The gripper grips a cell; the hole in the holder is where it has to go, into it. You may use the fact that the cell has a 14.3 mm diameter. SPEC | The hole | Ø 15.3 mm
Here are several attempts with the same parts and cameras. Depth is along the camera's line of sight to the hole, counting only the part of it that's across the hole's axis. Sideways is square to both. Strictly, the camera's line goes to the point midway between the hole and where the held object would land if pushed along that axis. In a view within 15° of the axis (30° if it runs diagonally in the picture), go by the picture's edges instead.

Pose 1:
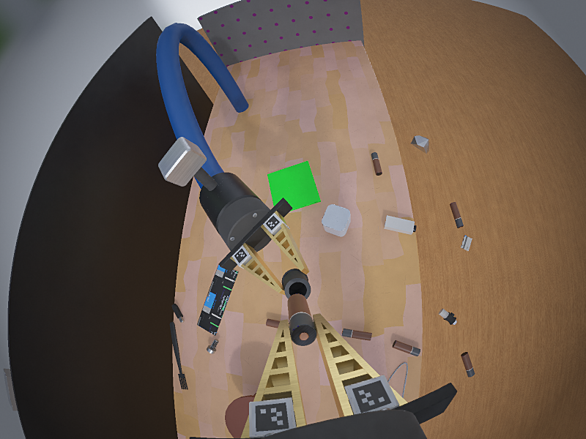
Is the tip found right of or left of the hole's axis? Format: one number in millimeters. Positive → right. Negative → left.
-3.2
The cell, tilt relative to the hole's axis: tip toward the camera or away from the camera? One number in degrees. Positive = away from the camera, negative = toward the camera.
1
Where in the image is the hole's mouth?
(297, 290)
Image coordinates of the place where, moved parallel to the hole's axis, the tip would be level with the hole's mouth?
(294, 291)

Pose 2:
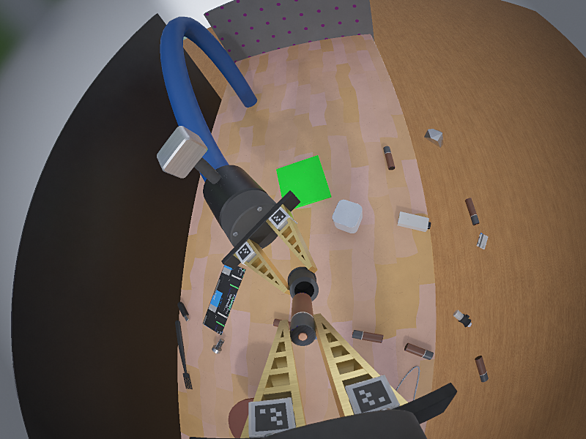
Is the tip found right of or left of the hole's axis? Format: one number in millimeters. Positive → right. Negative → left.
-3.3
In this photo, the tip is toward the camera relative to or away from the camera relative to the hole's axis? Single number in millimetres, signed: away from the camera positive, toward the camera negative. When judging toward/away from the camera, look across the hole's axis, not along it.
5.0
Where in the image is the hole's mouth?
(304, 290)
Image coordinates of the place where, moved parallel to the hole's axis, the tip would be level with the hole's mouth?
(301, 297)

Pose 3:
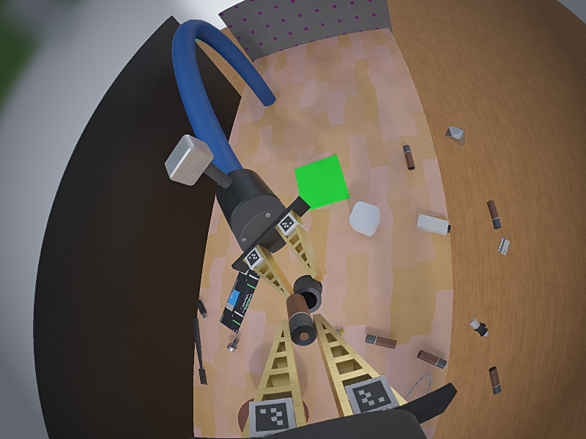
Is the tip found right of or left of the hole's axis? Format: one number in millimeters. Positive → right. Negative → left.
-8.2
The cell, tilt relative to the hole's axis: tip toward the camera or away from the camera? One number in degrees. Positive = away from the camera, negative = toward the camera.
2
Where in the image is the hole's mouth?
(307, 300)
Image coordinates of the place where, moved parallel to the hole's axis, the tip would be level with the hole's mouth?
(296, 299)

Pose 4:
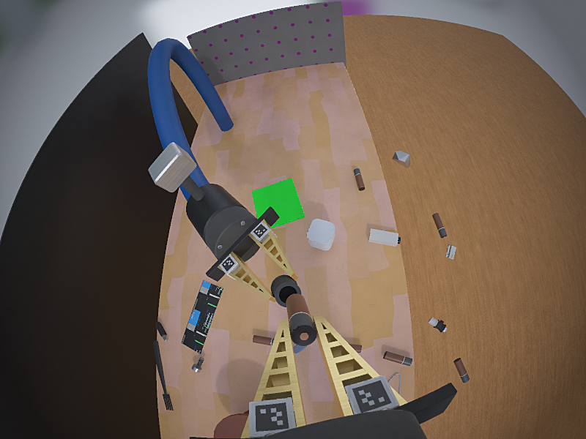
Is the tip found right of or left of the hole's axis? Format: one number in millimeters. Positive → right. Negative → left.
2.0
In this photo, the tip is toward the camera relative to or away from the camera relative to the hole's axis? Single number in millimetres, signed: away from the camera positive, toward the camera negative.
1.5
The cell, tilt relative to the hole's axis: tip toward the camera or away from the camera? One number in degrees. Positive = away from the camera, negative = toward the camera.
-3
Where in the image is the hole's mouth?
(288, 294)
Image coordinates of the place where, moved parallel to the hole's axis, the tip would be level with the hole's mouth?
(291, 295)

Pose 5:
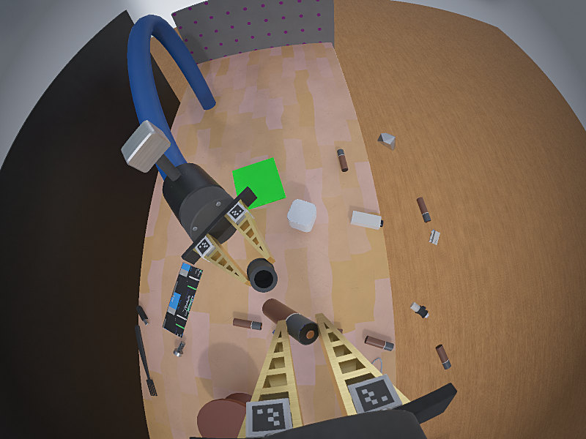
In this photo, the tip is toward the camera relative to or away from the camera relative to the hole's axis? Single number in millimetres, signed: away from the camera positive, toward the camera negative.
15.8
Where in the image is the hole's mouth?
(263, 279)
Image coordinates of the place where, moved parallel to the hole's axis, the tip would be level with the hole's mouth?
(267, 297)

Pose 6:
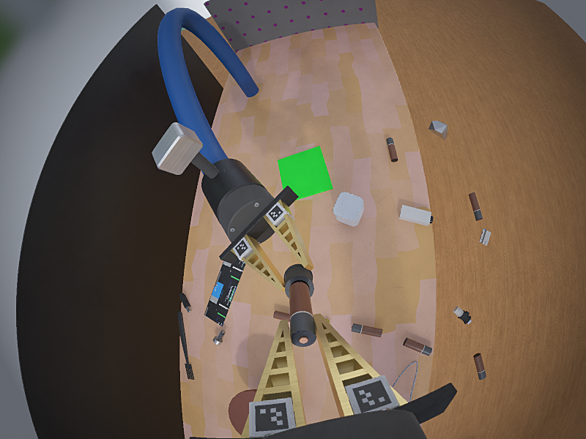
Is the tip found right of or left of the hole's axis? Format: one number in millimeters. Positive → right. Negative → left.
-0.4
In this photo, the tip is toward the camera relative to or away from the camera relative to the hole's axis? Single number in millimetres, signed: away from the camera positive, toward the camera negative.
-3.2
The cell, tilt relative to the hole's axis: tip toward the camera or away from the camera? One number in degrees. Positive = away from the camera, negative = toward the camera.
-11
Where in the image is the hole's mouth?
(299, 289)
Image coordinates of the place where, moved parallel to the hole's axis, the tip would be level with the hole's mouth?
(298, 285)

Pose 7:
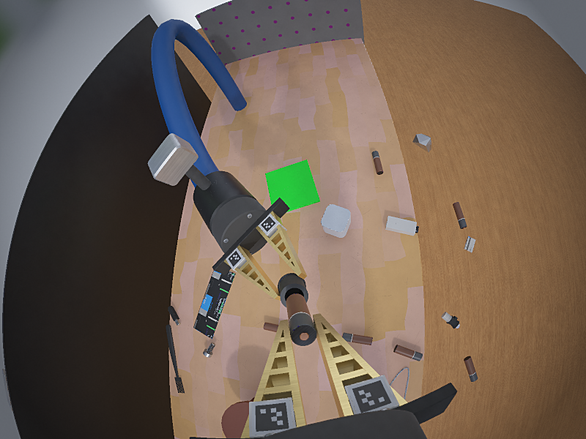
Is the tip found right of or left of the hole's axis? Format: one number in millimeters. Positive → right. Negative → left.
0.0
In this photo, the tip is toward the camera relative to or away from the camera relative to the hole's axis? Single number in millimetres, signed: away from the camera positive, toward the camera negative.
0.0
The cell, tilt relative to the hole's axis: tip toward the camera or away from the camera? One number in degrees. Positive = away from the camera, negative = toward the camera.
0
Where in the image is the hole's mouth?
(294, 296)
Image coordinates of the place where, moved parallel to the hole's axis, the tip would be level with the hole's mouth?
(294, 296)

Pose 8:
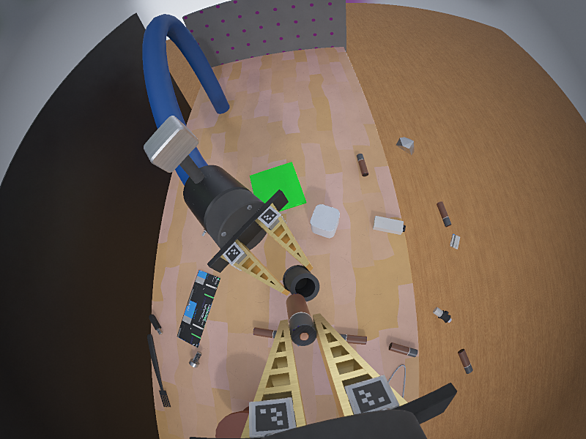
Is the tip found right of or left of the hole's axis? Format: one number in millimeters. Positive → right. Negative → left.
-7.4
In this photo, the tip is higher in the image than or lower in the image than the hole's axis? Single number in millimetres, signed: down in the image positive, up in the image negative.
10.6
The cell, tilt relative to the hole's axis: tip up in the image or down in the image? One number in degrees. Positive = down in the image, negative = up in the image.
-3
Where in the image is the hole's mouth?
(305, 287)
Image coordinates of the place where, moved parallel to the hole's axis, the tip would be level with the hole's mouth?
(295, 301)
